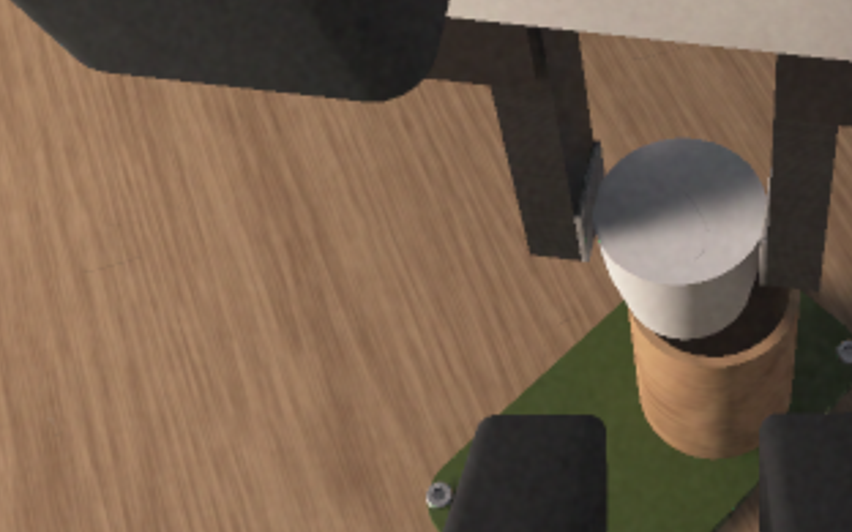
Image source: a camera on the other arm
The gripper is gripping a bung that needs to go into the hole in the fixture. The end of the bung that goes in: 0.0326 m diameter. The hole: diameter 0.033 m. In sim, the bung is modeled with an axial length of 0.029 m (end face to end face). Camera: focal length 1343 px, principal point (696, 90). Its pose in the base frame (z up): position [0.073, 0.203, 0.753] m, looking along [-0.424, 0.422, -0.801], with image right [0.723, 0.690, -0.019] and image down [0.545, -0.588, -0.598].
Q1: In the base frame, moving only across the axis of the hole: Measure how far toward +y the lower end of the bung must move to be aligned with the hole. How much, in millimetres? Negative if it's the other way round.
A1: 3.8

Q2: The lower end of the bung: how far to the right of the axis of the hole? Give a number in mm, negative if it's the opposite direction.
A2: -5.5

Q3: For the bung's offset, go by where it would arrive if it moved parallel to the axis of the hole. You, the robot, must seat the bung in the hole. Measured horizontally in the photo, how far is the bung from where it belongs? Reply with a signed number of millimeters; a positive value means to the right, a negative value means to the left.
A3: -5.5 mm

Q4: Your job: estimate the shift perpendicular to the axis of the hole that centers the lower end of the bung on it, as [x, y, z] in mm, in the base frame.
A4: [4.0, 3.8, 0.0]

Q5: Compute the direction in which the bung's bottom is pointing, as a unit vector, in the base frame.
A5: [0.04, 0.00, -1.00]
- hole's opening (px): (713, 286)
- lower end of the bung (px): (687, 282)
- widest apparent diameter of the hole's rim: 152 px
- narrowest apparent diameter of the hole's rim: 135 px
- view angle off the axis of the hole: 28.4 deg
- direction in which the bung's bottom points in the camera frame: [0.05, 0.62, 0.78]
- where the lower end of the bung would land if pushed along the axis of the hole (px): (687, 287)
